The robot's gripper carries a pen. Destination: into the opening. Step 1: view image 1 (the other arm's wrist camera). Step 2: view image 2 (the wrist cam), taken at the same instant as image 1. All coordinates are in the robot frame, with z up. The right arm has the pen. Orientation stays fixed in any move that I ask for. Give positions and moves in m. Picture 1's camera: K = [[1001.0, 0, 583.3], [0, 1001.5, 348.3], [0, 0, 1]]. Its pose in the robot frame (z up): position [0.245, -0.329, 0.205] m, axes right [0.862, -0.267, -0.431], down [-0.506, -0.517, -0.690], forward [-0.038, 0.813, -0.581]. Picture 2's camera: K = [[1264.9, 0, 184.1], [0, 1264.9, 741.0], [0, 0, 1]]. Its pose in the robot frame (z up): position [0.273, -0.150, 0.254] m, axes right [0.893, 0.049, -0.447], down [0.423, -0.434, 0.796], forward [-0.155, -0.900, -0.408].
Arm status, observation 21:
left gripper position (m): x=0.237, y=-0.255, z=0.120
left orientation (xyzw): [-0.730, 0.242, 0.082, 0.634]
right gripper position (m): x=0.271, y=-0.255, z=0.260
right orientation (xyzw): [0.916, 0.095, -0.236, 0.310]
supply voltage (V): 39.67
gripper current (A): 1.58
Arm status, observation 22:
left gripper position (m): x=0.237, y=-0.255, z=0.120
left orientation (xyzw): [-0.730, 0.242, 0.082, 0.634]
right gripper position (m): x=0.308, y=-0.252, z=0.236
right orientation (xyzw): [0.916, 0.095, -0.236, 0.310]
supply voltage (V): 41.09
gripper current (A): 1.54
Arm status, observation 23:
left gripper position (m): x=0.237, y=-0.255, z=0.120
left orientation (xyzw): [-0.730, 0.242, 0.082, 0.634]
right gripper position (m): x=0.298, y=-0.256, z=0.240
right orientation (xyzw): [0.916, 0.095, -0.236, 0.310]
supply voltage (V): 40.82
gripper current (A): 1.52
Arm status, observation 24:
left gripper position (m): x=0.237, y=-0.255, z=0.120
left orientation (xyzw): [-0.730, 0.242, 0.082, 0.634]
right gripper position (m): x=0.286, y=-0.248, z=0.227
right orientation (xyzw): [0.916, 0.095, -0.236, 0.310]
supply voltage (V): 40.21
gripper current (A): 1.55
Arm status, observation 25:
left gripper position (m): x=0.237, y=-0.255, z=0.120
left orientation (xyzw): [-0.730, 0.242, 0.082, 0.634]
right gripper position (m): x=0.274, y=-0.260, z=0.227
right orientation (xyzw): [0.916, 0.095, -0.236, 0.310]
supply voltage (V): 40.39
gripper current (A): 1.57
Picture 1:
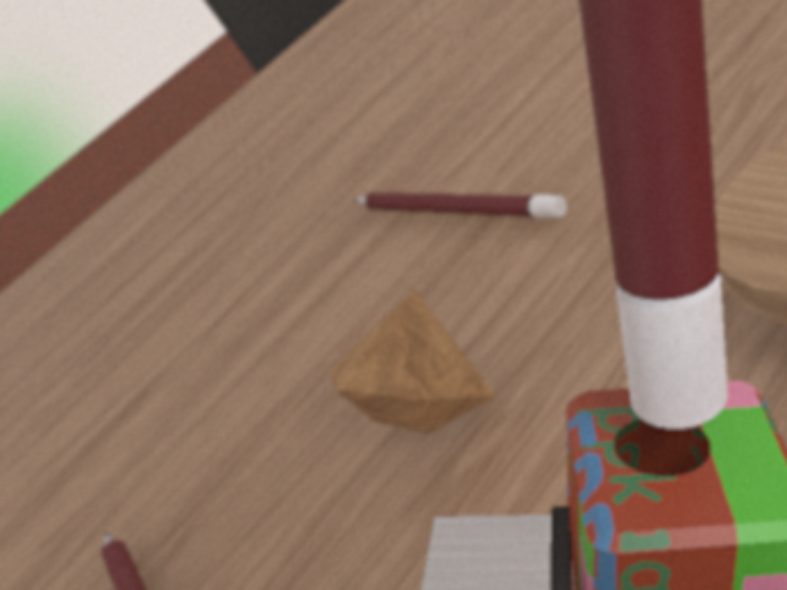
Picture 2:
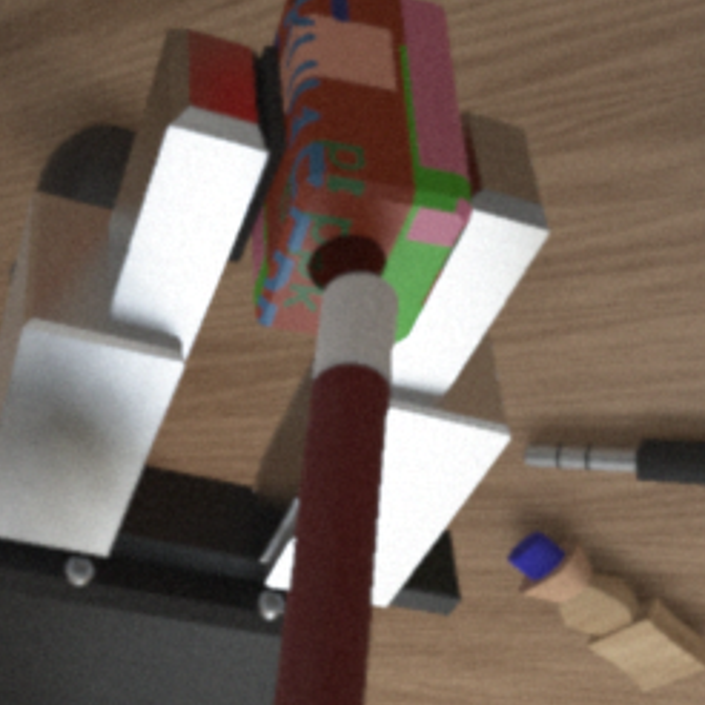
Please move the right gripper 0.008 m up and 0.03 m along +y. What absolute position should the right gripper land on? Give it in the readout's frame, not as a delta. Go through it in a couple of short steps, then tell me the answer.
Now at x=0.274, y=-0.260, z=0.227
Move by x=0.000, y=0.030, z=0.008
x: 0.274 + 0.000 = 0.274
y: -0.260 + 0.030 = -0.230
z: 0.227 + 0.008 = 0.235
So: x=0.274, y=-0.230, z=0.235

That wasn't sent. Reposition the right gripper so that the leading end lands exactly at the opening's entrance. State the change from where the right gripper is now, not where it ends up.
x=-0.003, y=0.000, z=-0.003

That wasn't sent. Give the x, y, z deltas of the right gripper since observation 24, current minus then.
x=-0.012, y=-0.012, z=0.000
